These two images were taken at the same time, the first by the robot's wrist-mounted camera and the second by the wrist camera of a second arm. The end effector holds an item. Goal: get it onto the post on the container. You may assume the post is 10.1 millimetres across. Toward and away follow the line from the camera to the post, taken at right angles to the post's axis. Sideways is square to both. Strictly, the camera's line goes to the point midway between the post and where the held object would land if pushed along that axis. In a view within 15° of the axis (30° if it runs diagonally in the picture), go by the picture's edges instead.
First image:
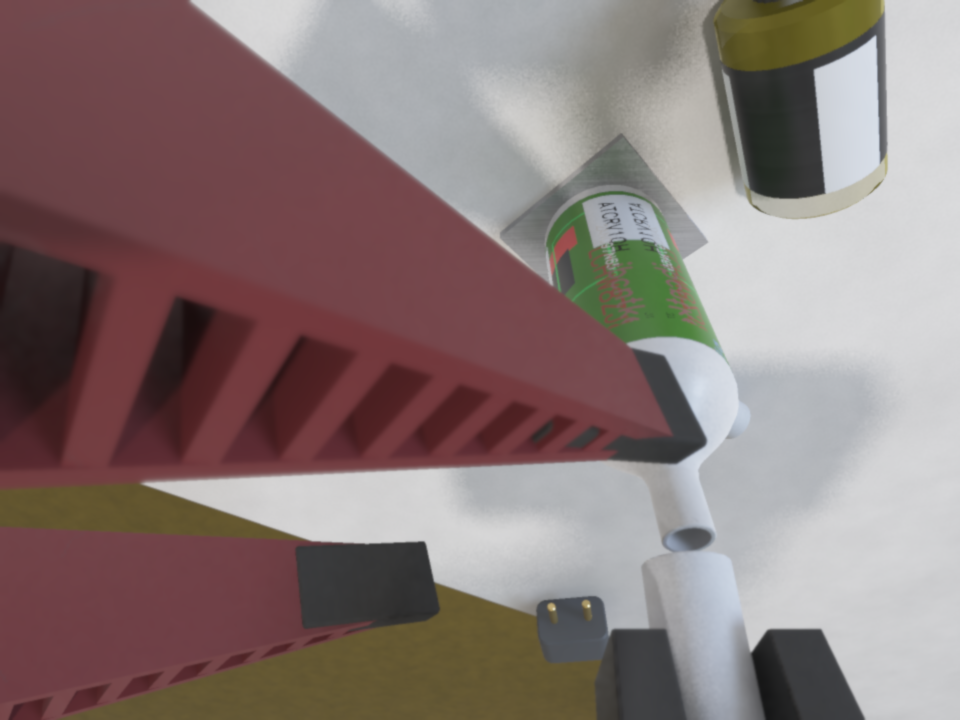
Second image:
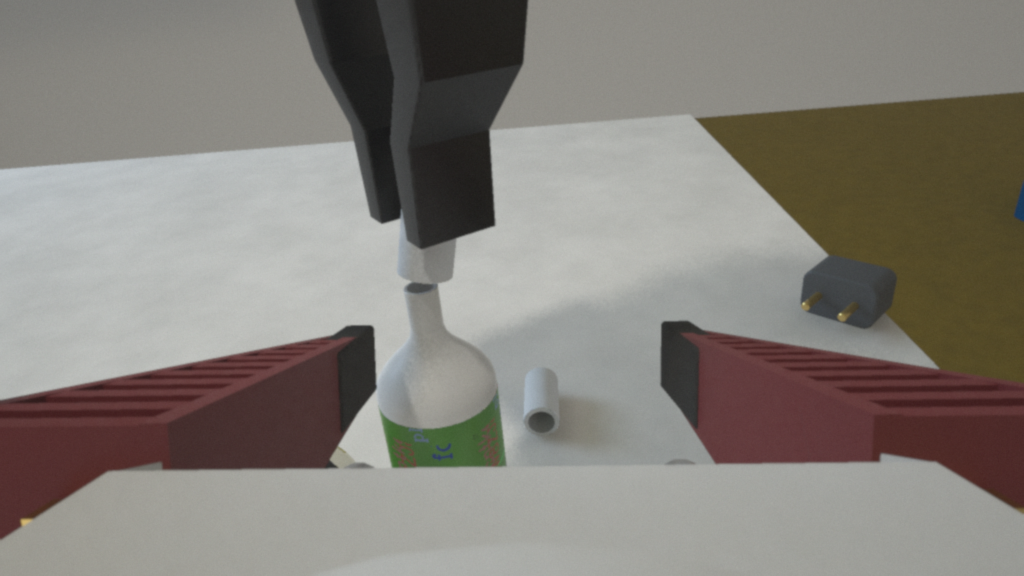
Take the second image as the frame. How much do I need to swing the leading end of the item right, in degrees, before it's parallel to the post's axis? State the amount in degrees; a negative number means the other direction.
13

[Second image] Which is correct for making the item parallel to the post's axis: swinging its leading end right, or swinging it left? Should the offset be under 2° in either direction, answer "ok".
Right

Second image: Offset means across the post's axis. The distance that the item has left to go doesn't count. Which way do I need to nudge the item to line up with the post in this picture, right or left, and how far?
Left, 1.9 mm

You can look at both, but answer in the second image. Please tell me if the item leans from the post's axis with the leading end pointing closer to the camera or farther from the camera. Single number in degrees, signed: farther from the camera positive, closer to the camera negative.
-5

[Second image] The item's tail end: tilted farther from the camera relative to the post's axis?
Yes
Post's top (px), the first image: (689, 539)
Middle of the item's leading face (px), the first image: (685, 563)
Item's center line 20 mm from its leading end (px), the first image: (706, 685)
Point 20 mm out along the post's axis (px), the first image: (719, 648)
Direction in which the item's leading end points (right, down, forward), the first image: [0.01, -0.83, 0.56]
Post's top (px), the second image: (420, 286)
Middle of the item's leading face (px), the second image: (425, 274)
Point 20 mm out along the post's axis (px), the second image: (409, 222)
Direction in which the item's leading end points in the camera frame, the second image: [-0.12, 0.93, 0.34]
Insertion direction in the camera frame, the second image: [0.09, 0.89, 0.46]
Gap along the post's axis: 4.0 mm
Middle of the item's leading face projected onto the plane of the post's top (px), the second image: (427, 286)
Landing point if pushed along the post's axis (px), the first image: (679, 544)

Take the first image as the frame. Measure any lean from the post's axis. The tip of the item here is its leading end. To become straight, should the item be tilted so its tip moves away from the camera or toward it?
It should be tilted so its tip moves away from the camera.

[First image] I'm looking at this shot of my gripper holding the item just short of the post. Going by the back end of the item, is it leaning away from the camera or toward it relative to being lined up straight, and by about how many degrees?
Away from the camera, 13°
